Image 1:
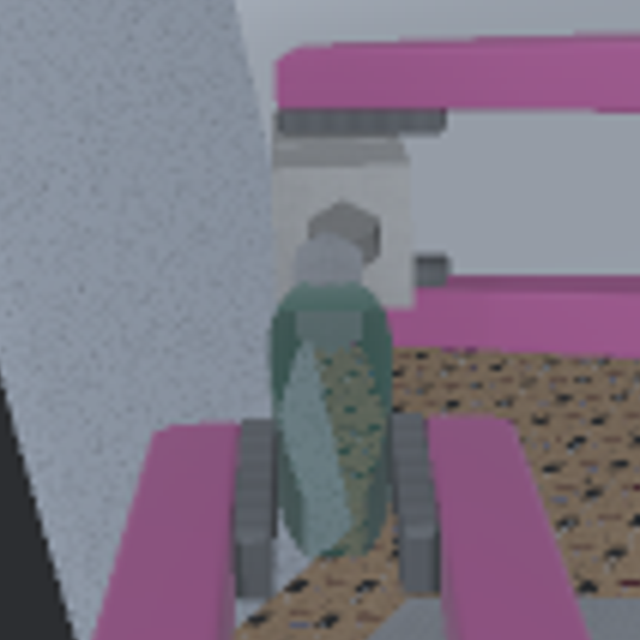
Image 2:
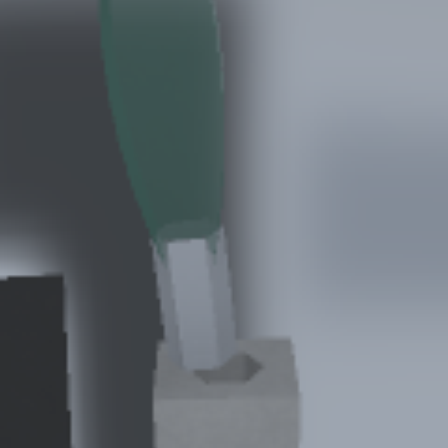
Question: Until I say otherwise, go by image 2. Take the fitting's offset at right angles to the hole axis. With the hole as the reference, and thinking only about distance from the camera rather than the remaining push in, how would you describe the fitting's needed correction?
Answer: Closer to the camera

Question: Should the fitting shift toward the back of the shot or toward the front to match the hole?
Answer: Toward the front

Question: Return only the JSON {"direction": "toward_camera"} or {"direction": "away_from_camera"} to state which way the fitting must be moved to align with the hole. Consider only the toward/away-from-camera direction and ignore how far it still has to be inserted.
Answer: {"direction": "toward_camera"}

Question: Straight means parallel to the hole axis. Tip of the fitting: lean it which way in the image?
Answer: Left

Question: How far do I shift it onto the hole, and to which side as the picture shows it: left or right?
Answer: 1.9 mm to the right

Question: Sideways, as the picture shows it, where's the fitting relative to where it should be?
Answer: Too far left

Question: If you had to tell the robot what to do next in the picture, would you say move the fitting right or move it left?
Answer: I'd say move it right.
